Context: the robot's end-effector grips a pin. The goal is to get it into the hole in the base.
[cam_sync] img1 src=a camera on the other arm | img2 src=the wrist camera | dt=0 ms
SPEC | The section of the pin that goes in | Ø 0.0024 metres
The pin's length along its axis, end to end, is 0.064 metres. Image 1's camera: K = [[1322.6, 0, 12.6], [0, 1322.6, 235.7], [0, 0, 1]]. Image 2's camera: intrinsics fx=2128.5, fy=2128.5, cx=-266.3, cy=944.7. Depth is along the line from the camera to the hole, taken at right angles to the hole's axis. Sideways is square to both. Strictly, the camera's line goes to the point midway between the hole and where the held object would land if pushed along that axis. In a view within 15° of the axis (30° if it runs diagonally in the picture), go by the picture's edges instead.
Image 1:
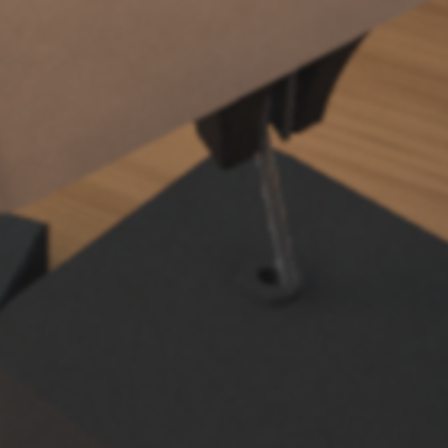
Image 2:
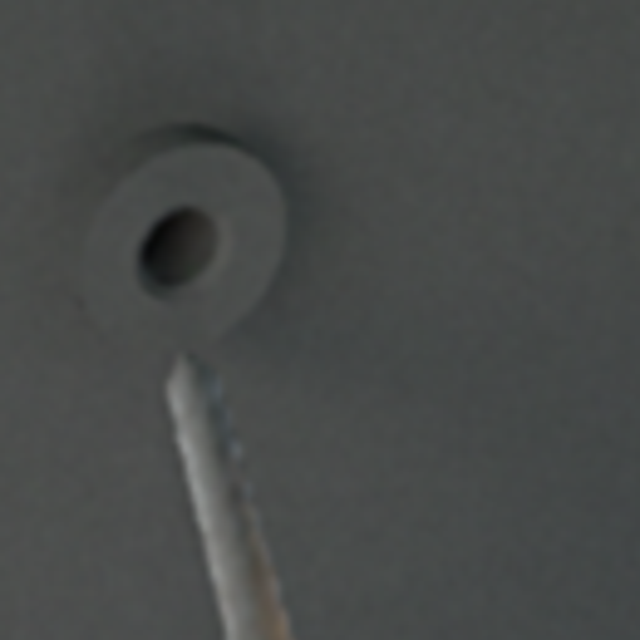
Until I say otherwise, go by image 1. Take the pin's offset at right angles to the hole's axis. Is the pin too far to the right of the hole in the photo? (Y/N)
Y
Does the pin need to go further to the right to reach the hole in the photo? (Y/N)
N
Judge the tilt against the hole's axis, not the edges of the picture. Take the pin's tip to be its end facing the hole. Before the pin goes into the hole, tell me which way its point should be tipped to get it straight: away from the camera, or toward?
Toward
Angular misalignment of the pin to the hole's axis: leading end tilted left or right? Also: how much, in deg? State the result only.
12.5° right
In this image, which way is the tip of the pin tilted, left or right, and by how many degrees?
Right, 12.5 degrees
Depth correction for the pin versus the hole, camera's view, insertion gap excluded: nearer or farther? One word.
farther
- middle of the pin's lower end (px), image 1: x=291, y=293
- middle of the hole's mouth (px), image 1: x=270, y=274
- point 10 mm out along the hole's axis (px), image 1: x=278, y=229
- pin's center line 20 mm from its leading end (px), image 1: x=275, y=212
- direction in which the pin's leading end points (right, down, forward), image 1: [0.27, 0.64, 0.72]
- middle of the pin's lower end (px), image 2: x=185, y=354
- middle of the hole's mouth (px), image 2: x=184, y=252
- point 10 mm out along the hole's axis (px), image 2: x=266, y=341
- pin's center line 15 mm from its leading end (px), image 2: x=223, y=500
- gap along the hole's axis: 0.02 cm
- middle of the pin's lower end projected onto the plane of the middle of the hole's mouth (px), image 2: x=183, y=352
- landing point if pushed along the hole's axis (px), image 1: x=291, y=294
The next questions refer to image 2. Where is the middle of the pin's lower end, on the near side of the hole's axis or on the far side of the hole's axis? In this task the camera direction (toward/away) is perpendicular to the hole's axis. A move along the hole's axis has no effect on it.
far side
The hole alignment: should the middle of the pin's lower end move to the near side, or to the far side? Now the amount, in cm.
0.43 cm to the near side
